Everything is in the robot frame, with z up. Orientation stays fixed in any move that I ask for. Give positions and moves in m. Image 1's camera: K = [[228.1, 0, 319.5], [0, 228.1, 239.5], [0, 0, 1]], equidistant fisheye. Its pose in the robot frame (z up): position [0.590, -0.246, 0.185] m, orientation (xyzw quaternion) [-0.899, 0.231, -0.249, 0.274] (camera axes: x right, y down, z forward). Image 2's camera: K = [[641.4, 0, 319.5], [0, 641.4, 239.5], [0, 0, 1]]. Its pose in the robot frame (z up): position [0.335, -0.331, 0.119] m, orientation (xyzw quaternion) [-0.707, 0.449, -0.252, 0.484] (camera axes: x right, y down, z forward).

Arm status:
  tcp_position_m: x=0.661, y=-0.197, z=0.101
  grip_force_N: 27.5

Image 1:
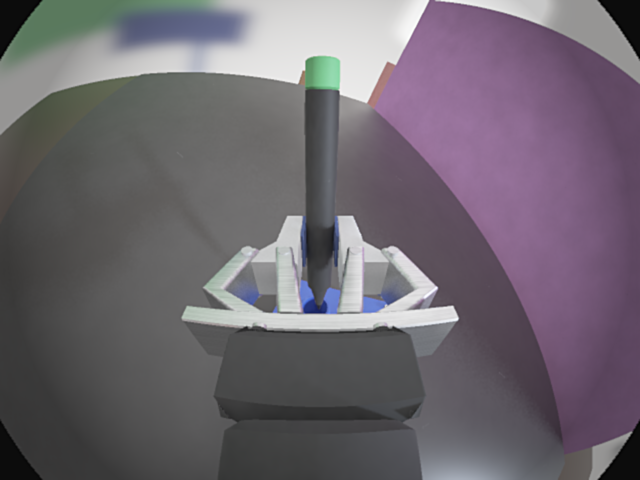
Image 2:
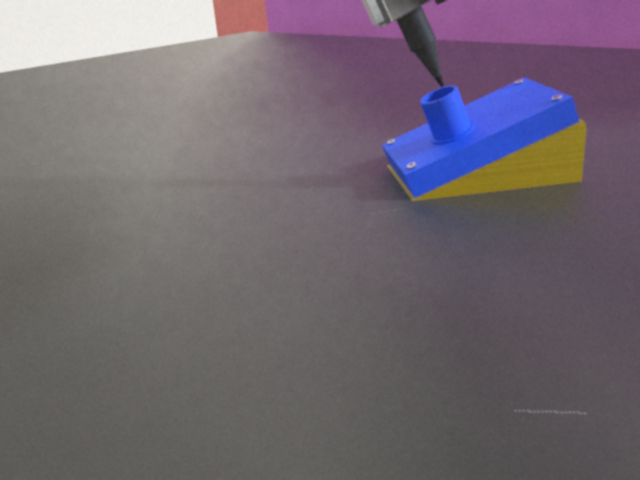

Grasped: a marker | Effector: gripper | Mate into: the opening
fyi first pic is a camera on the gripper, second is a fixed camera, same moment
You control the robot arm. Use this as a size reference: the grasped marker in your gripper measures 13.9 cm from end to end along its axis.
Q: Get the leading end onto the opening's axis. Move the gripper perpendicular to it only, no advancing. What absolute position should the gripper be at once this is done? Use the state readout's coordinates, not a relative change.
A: x=0.661, y=-0.193, z=0.100
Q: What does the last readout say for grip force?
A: 27.5 N
